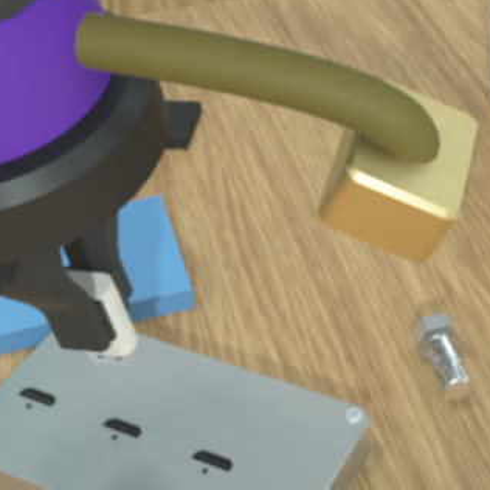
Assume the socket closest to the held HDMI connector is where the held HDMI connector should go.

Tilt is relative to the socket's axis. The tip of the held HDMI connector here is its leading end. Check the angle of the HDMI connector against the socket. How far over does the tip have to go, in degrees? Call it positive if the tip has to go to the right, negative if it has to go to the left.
-9°
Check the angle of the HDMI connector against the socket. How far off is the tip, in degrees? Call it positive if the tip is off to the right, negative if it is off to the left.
+9°
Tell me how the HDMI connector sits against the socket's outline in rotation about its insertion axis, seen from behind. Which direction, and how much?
Counterclockwise, 13 degrees
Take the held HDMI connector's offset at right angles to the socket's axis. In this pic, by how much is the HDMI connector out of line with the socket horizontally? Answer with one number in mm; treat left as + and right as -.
-2 mm
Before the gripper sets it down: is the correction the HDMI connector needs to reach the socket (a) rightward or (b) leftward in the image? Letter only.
b
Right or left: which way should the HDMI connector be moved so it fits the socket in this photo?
left
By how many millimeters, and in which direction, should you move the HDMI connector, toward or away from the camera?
2 mm toward the camera
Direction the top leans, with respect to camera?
Toward the camera.
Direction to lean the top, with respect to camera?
Away from the camera.
